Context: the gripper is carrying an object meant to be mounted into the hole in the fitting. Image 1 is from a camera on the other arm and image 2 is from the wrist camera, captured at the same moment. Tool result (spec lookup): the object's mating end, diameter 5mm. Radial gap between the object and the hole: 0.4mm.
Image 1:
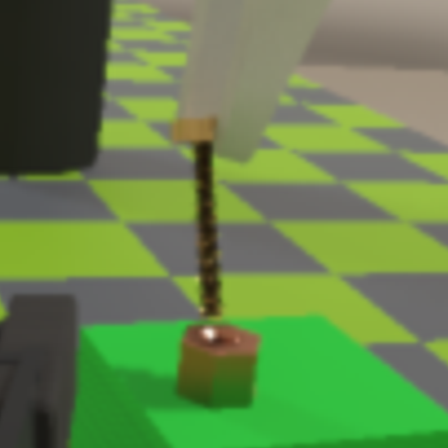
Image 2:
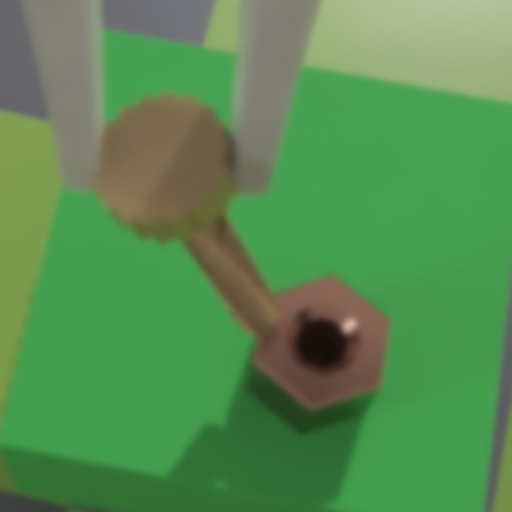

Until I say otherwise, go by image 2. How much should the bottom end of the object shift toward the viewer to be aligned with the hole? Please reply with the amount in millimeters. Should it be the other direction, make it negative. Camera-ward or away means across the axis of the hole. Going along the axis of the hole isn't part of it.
0.2

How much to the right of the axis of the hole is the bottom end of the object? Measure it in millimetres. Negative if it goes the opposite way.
-7.3

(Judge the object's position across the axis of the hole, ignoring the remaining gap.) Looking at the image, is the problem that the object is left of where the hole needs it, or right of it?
It's left of it.

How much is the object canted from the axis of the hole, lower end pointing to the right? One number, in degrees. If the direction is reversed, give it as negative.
17

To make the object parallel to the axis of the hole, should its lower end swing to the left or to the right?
Left

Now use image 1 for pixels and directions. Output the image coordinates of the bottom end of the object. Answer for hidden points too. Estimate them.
(211, 317)

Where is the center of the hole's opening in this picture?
(221, 336)

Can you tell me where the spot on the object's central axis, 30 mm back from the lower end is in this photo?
(203, 158)

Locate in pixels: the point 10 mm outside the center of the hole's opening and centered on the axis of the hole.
(227, 284)

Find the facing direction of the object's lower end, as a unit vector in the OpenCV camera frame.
[0.05, 0.99, -0.10]

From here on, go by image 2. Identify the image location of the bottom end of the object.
(259, 315)

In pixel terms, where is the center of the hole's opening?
(323, 339)

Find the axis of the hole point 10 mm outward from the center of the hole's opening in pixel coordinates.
(335, 306)

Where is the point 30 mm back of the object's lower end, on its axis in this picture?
(183, 195)

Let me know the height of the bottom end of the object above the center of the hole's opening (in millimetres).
0.8 mm

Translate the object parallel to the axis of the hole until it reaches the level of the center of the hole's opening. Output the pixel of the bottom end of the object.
(259, 317)

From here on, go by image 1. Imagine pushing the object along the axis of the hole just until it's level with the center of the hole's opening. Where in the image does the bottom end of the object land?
(211, 321)
